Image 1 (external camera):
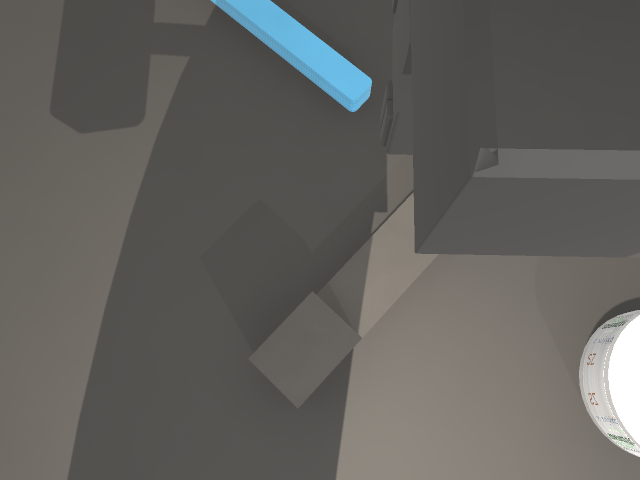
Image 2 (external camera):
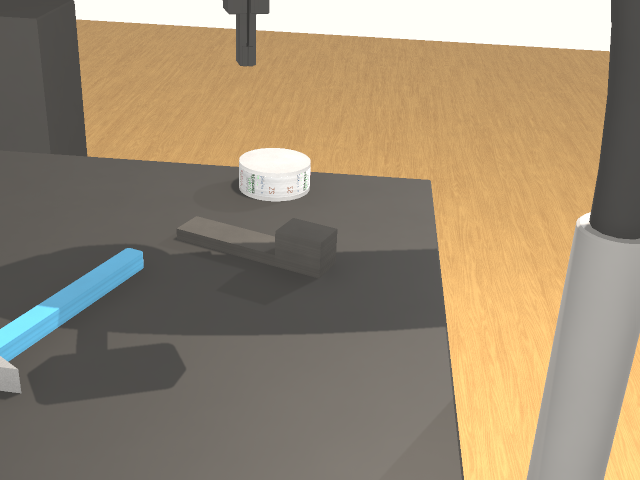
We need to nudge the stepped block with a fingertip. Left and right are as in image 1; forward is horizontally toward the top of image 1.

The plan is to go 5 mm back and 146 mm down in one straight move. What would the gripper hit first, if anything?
Nothing
